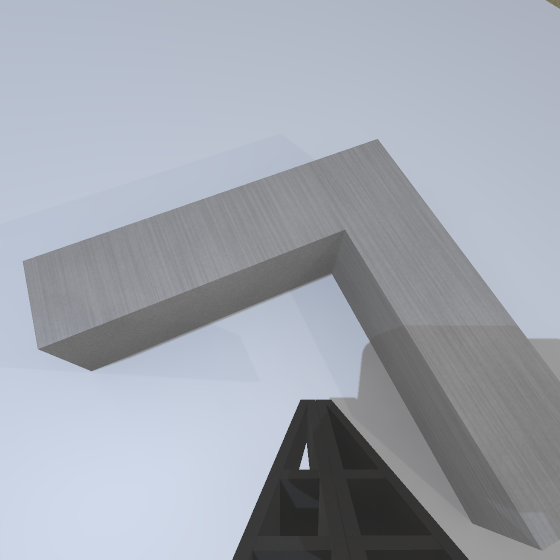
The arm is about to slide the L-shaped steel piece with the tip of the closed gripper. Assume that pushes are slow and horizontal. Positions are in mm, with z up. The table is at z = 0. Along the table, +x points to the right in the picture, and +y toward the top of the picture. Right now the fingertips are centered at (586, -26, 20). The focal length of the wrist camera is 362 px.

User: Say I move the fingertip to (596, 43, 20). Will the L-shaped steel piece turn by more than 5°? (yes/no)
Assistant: no
